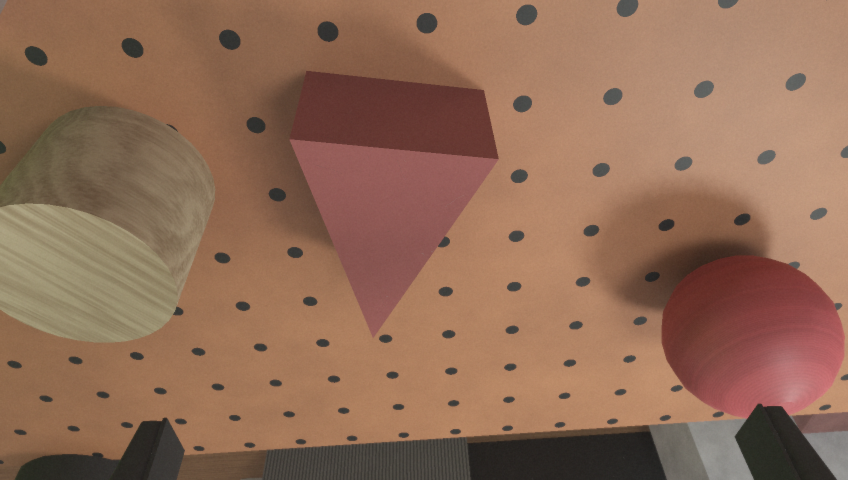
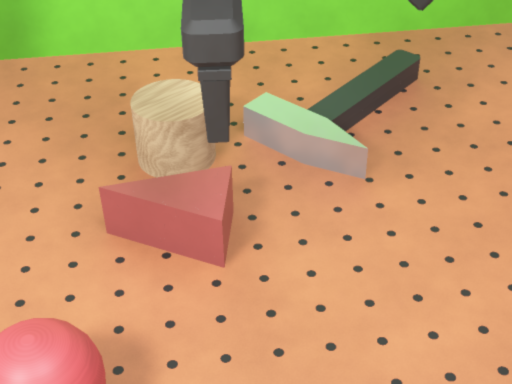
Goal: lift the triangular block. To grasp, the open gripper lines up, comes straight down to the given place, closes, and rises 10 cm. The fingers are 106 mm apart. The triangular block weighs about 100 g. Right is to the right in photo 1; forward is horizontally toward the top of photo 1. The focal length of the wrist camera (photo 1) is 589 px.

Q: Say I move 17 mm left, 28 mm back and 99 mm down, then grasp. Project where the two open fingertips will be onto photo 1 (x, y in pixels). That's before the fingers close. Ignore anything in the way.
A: (231, 207) and (541, 203)

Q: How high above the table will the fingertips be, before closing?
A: 31 mm

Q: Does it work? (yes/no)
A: yes

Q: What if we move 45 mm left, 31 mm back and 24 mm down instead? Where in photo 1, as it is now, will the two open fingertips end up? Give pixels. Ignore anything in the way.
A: (56, 415) and (484, 405)

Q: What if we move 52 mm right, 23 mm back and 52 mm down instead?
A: (442, 297) and (819, 290)

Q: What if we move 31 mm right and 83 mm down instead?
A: (365, 167) and (727, 162)
